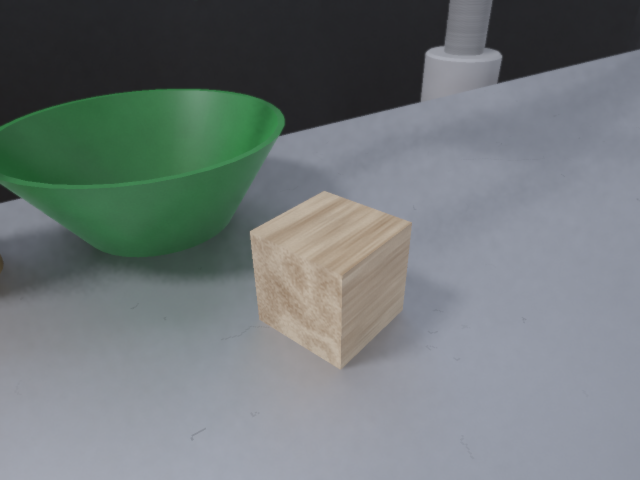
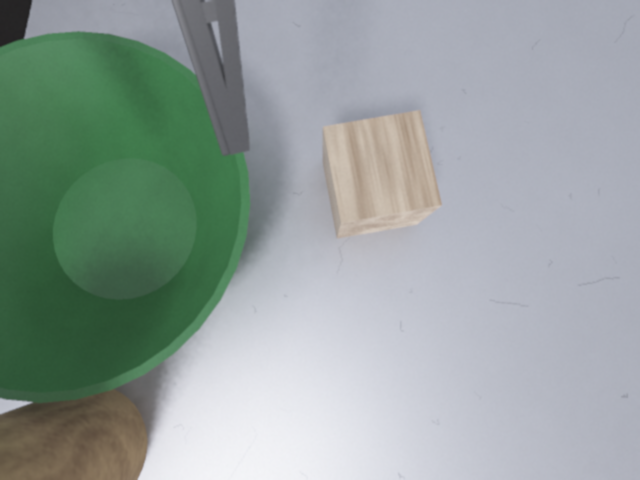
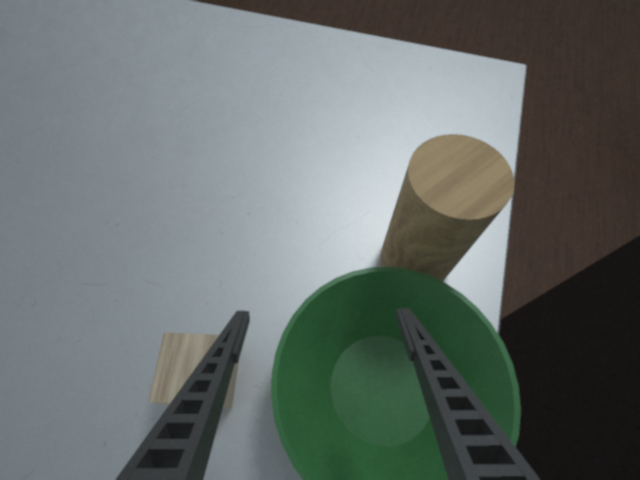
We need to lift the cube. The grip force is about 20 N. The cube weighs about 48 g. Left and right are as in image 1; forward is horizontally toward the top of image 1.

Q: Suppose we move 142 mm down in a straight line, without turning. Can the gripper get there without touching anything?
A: No
